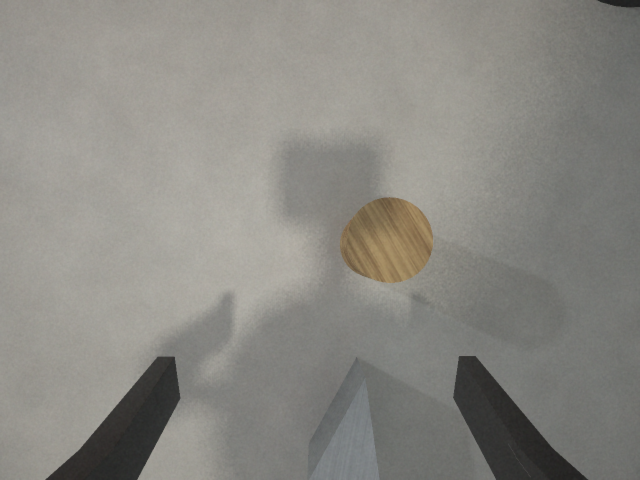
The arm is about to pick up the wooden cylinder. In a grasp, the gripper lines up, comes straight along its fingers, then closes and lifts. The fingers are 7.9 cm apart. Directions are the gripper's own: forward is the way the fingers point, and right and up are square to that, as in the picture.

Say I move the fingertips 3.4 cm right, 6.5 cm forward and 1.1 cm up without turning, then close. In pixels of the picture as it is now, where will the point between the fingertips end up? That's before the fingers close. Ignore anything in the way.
(391, 262)

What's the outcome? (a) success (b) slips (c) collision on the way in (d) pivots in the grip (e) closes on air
a
